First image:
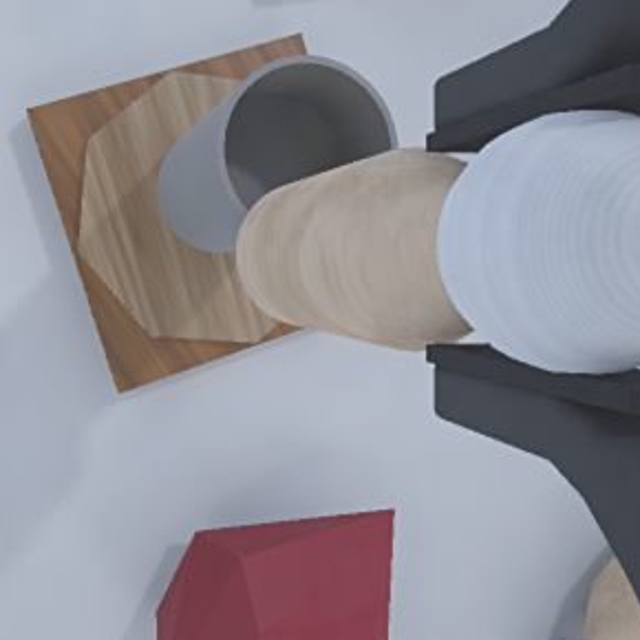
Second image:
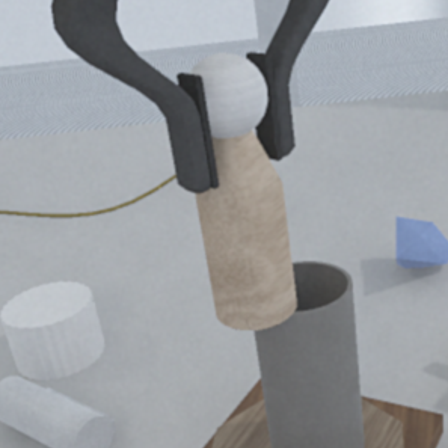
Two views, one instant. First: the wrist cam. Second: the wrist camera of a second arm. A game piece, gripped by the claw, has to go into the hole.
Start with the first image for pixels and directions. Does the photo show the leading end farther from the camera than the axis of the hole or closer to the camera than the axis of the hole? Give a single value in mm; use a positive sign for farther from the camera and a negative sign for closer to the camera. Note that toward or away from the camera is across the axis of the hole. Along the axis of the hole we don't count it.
-5
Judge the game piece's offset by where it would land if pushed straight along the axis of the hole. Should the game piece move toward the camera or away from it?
away
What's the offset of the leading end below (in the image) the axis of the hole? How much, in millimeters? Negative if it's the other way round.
16
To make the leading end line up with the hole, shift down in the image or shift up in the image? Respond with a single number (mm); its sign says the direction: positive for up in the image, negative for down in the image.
16
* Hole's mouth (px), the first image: (309, 150)
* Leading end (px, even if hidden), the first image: (303, 254)
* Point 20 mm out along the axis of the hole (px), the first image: (364, 127)
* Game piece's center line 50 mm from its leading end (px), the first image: (498, 246)
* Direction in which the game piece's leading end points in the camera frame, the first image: [-0.18, 0.00, 0.98]
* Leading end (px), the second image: (256, 309)
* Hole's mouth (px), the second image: (300, 285)
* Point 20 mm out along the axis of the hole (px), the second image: (293, 223)
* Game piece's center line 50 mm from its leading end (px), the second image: (231, 135)
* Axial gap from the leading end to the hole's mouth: 0 mm
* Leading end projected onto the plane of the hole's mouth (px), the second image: (256, 309)
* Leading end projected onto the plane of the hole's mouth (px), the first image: (303, 254)
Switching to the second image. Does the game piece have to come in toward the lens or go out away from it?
out
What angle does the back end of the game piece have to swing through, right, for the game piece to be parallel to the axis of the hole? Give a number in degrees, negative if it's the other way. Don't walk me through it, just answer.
0
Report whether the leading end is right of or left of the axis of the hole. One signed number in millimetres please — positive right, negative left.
-13
